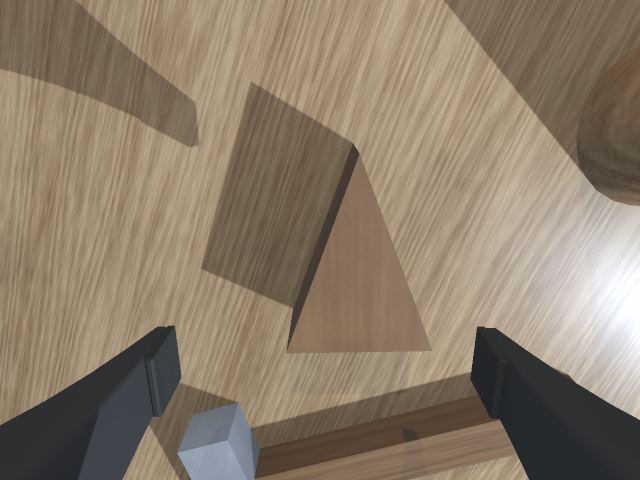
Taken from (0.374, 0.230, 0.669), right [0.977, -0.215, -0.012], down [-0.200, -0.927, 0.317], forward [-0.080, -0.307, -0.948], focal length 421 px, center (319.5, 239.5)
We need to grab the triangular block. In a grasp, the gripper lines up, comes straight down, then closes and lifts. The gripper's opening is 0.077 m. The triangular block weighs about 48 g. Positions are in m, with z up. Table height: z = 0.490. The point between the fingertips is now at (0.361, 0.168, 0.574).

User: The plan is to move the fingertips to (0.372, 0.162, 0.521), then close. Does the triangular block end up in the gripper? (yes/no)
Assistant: yes
